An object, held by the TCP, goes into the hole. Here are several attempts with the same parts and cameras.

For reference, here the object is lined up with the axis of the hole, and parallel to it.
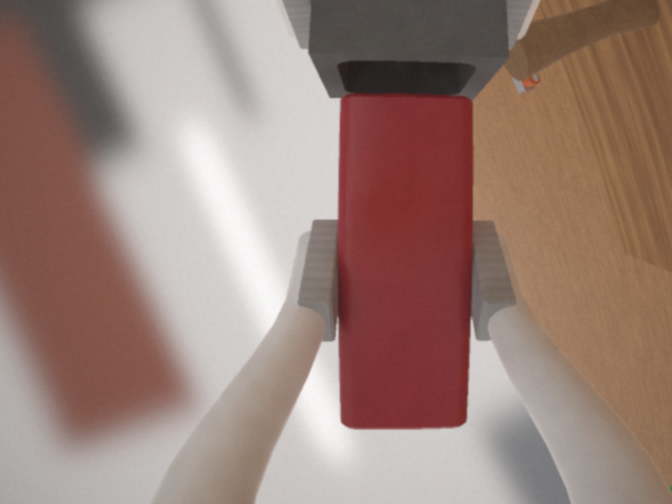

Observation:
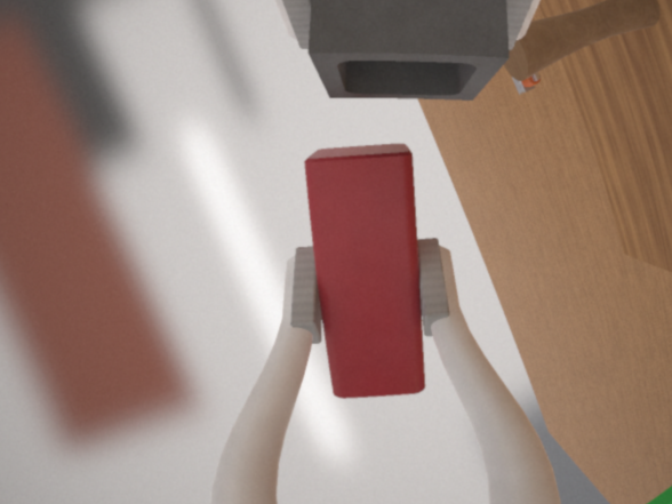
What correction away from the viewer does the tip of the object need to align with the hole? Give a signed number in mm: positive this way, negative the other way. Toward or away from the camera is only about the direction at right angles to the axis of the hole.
-20
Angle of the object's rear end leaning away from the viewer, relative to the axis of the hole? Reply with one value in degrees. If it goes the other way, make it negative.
12
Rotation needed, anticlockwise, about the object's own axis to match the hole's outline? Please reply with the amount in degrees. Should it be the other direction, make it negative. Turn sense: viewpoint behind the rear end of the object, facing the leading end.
0
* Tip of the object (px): (359, 149)

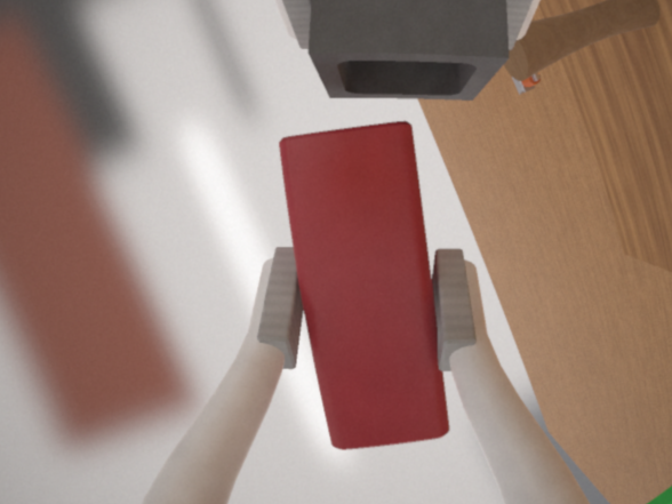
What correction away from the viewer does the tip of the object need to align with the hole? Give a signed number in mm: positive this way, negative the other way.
0
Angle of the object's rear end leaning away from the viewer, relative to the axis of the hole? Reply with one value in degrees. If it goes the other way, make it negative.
4
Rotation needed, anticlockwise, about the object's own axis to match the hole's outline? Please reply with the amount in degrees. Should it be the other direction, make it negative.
0
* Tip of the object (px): (347, 133)

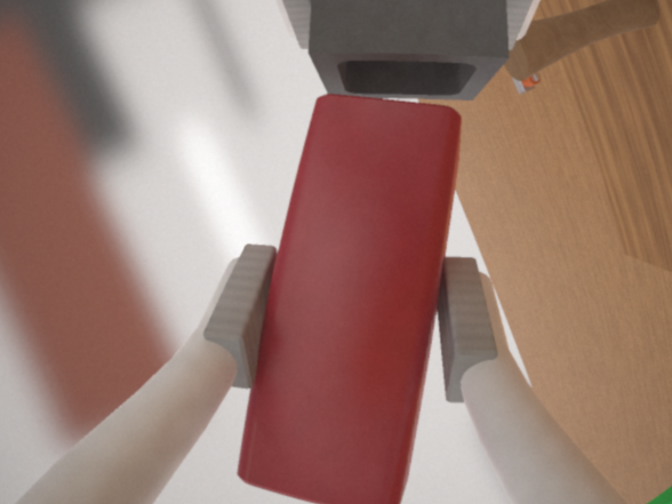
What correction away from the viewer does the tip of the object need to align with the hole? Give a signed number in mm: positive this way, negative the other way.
9
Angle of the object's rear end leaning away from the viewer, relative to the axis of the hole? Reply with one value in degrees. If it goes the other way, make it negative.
-16
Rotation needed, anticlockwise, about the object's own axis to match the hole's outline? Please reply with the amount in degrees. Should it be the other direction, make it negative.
-9
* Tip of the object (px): (393, 130)

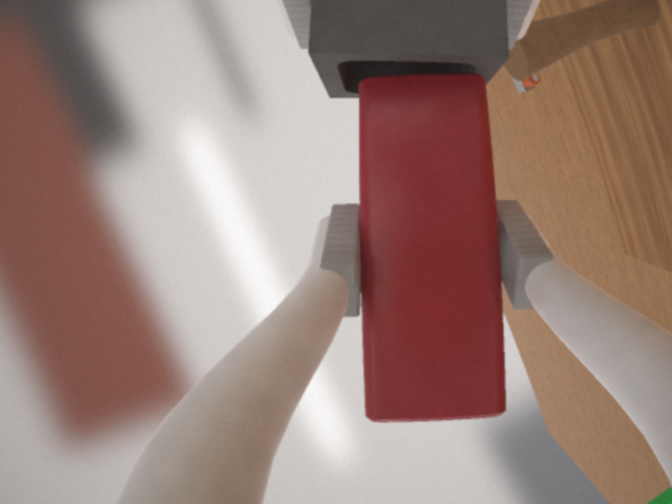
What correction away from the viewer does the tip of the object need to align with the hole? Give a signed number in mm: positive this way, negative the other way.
-3
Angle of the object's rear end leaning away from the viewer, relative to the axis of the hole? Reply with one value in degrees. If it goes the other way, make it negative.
-12
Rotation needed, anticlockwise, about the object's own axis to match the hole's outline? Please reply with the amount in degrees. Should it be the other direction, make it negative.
-4
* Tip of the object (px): (421, 98)

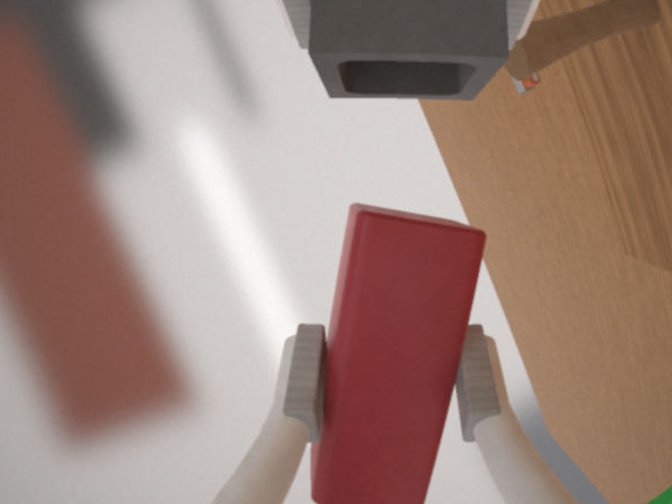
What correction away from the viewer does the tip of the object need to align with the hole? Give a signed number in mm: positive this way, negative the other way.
0
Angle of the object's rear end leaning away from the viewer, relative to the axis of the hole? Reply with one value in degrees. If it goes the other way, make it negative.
2
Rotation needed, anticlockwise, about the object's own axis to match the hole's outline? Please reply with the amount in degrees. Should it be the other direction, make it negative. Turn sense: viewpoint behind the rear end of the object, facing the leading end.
8
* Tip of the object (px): (414, 215)
